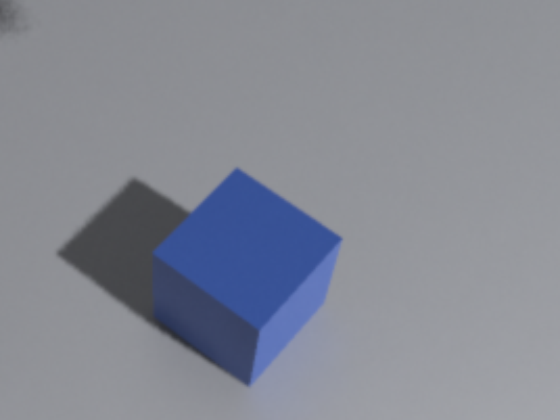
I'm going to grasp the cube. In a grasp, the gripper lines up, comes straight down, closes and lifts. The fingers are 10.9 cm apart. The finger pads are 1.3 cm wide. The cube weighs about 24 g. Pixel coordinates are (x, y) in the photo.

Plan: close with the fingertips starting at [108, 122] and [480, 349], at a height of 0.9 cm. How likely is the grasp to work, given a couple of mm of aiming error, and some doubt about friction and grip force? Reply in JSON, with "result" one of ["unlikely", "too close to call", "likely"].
{"result": "too close to call"}
